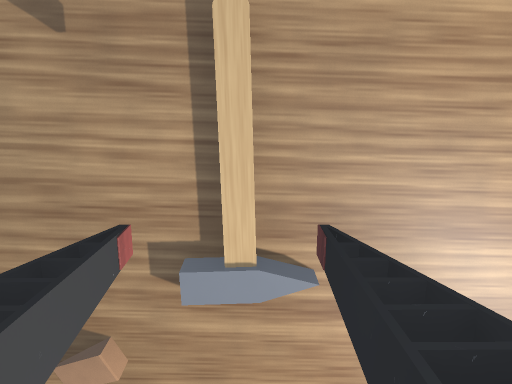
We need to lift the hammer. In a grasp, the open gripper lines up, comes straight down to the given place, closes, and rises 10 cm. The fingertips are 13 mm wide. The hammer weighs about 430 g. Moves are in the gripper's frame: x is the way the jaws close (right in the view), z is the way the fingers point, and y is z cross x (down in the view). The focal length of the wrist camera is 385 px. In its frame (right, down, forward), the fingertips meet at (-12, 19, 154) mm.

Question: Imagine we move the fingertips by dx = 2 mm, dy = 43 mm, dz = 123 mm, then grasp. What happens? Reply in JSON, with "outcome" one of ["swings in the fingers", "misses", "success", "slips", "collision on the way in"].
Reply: {"outcome": "success"}
